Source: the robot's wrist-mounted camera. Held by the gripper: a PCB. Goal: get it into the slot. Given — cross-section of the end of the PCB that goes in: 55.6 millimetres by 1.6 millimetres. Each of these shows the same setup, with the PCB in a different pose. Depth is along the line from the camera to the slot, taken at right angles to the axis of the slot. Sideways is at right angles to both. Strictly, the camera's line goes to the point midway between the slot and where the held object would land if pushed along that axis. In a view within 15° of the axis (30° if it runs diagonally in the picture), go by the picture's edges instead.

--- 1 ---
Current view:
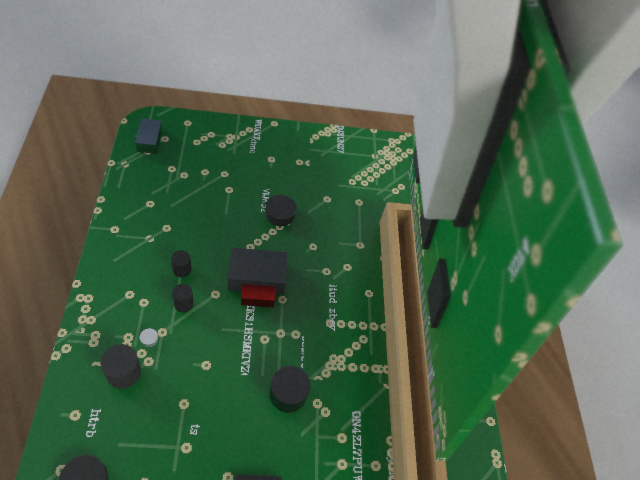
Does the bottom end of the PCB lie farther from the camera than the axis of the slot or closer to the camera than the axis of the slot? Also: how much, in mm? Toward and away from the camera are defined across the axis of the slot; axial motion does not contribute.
Farther, 4.4 mm
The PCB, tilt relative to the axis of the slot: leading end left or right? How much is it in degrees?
Right, 6 degrees
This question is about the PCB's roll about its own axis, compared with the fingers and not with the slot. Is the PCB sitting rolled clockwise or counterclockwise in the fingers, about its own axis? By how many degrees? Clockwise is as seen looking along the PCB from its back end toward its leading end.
0 degrees
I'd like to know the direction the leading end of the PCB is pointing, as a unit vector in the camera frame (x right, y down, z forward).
[-0.02, 0.57, 0.82]
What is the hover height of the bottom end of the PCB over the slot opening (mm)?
6.7 mm

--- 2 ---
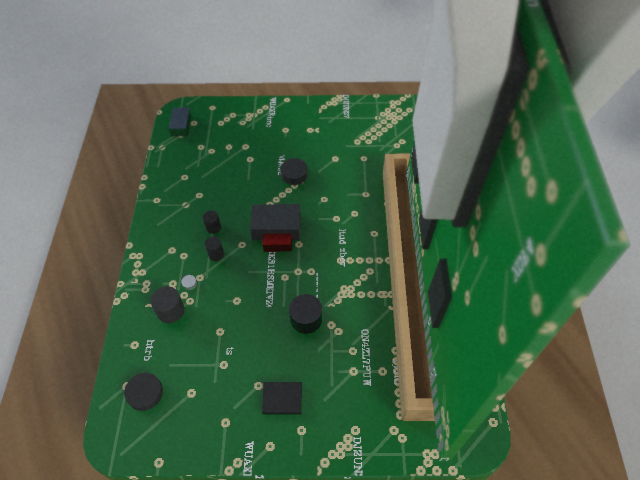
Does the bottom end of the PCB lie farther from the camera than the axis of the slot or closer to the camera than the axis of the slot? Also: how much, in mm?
Closer, 13.8 mm
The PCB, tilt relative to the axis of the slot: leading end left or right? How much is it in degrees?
Left, 2 degrees
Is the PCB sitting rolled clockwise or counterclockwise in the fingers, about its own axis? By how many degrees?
Counterclockwise, 1 degree
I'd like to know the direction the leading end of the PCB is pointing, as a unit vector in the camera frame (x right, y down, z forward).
[-0.02, 0.57, 0.82]
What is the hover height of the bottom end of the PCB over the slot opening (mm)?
12.7 mm

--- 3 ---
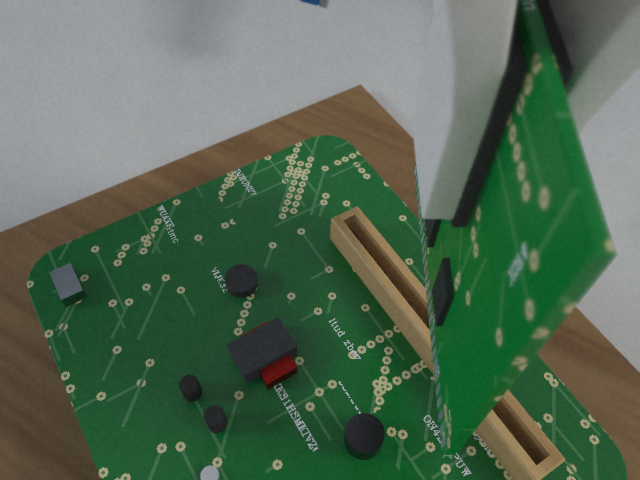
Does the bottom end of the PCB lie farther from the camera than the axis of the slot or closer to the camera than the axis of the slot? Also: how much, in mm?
Farther, 0.8 mm
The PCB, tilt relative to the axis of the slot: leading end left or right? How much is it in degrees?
Right, 1 degree
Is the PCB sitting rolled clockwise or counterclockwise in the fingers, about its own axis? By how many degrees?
0 degrees
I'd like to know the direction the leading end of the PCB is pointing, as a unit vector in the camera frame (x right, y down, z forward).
[0.00, 0.55, 0.83]
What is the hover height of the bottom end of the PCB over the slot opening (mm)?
8.6 mm
